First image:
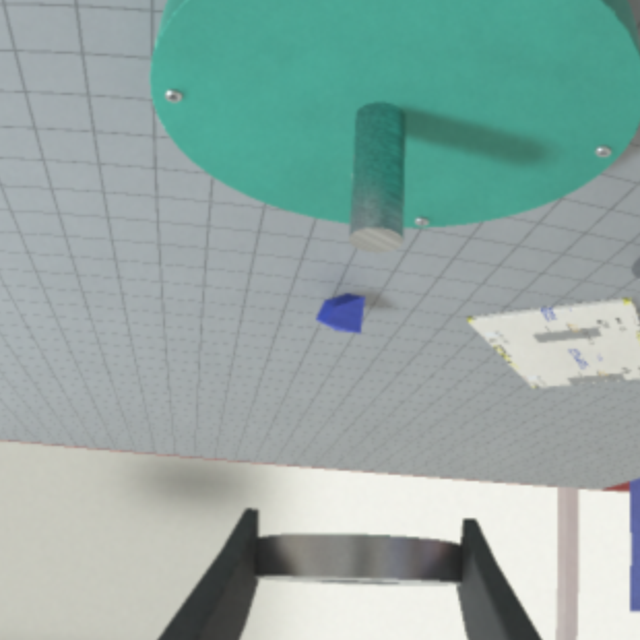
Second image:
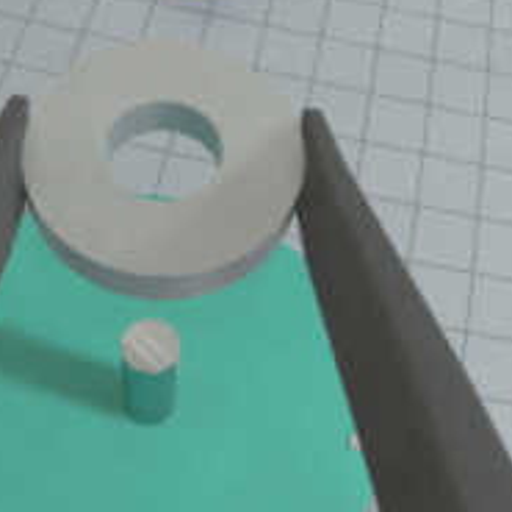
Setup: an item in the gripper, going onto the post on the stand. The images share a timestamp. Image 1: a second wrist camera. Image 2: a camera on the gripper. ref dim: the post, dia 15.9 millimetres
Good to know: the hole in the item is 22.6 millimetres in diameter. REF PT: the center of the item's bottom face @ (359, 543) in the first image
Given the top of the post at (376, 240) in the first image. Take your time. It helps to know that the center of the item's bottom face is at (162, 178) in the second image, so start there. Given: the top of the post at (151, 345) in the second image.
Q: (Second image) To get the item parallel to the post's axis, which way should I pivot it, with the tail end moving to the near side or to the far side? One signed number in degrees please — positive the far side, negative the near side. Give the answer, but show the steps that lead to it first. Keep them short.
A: Leading end at (162, 178)
10 mm back along its center line: (163, 149)
If it were straight, that would be at (163, 149)
The difference has a component of 0.0 px to the far side
At about 4.41 px/mm, that's 0.0 / 4.41 = 0.0 mm
Its tail end leans asin(0.0 / 10) = 0° that way
Answer: 0

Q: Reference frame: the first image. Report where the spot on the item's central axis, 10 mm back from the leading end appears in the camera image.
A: (358, 582)

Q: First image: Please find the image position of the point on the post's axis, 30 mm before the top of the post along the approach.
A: (372, 336)

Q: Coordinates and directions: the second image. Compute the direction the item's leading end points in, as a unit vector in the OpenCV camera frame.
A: [-0.01, 0.67, 0.74]

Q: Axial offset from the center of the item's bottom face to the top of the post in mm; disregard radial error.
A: 87.5 mm

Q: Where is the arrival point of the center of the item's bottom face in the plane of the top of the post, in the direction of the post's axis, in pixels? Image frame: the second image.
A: (154, 351)

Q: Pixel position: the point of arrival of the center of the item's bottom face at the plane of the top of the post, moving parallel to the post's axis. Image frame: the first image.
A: (372, 237)
